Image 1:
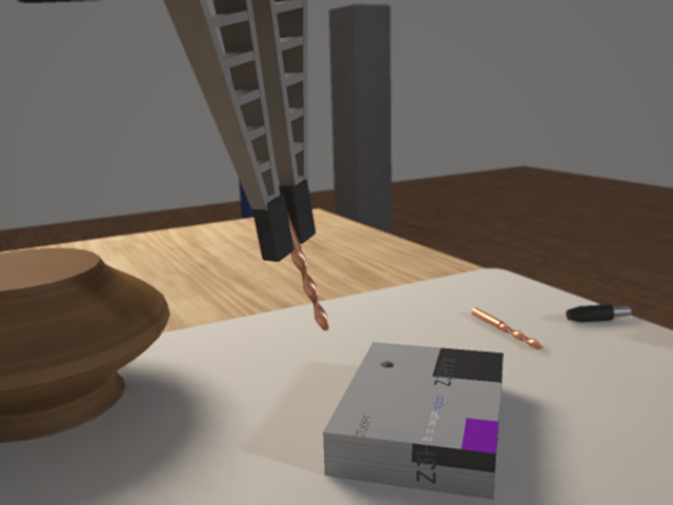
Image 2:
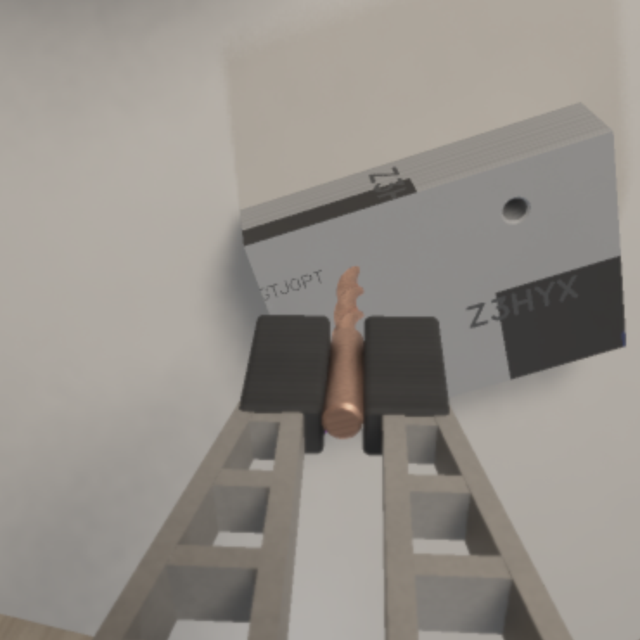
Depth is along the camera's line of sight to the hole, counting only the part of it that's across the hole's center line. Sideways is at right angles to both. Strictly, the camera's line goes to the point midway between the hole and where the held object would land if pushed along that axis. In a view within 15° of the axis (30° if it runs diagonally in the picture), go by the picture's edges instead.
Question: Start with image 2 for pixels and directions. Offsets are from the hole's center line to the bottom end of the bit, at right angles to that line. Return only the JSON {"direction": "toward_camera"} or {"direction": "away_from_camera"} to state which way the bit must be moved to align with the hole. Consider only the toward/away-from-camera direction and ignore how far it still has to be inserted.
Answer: {"direction": "away_from_camera"}
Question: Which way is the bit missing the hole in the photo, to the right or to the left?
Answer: It's missing it to the left.
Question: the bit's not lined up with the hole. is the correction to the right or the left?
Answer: to the right
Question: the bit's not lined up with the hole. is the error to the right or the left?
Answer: to the left
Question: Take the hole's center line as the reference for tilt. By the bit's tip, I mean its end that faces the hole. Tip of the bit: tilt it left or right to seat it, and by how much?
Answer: Left by 2°
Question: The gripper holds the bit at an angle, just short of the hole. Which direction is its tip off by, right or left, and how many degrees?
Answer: Right, 2 degrees
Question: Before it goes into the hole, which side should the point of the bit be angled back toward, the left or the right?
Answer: It should be angled back toward the left.
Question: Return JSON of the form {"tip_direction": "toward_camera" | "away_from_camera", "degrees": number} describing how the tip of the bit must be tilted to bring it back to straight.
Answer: {"tip_direction": "toward_camera", "degrees": 17}
